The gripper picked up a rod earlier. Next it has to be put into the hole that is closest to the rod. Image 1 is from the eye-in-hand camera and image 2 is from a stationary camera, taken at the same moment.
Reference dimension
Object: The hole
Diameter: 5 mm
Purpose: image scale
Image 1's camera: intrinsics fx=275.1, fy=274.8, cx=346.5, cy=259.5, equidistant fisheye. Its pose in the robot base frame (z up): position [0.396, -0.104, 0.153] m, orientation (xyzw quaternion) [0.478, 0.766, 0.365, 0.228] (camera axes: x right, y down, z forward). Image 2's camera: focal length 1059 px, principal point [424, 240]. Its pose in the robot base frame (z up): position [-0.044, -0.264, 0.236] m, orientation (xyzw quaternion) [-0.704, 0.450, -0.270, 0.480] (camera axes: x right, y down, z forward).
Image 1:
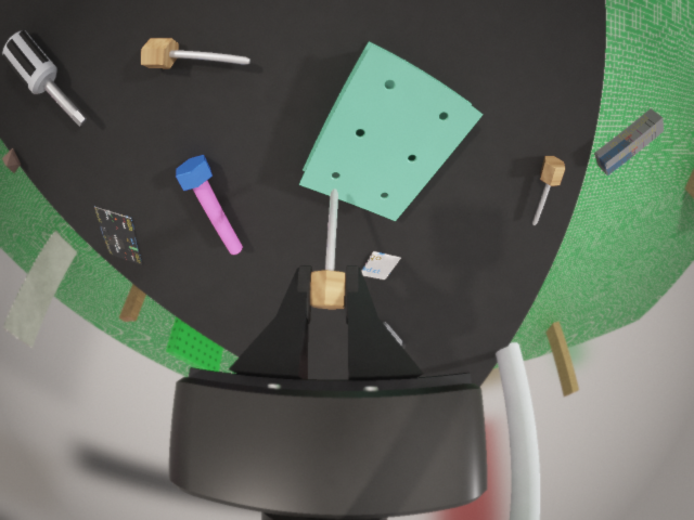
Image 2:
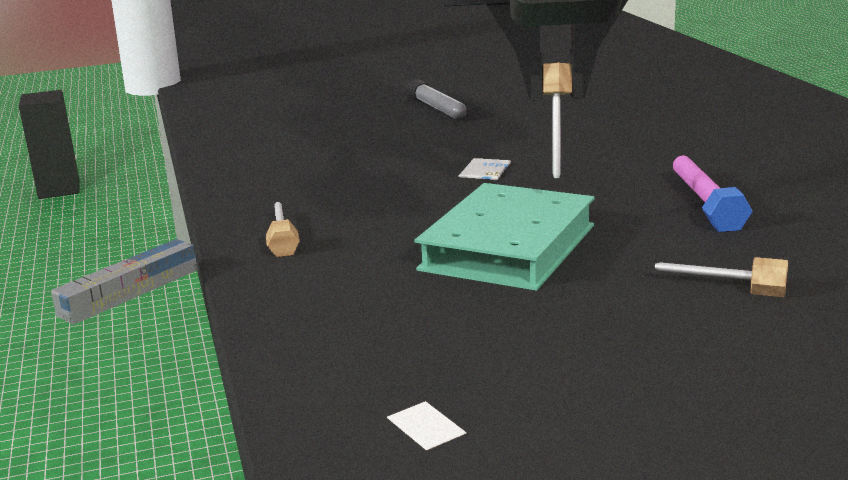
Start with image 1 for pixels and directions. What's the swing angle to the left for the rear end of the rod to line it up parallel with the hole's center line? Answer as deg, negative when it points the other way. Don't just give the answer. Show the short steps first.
Tip at [334, 190]
50 mm back along its center line: [329, 280]
If it were straight, that would be at [330, 262]
The difference has a component of 1.0 px to the left
At about 2.23 px/mm, that's 1.0 / 2.23 = 0.4 mm
Its rear end leans asin(0.4 / 50) = 0° that way
Answer: 0

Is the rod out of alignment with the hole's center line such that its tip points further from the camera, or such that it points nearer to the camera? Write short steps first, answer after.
If it were straight, the rod would be seen about 36° from end-on
It's seen about 59° from end-on
Its rear end leans 59 - 36 = 23° further from the camera, so its tip points nearer to the camera
Answer: Nearer
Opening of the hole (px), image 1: [335, 176]
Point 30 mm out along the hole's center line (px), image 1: [333, 209]
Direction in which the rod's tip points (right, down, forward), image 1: [0.04, -0.96, 0.29]
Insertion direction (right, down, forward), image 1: [0.00, -0.78, 0.63]
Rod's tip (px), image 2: [556, 178]
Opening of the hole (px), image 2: [556, 201]
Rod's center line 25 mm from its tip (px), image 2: [556, 133]
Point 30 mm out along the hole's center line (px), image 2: [556, 150]
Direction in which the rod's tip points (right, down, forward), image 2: [0.01, 1.00, 0.02]
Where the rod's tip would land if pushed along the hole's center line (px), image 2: [556, 201]
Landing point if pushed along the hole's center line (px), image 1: [335, 176]
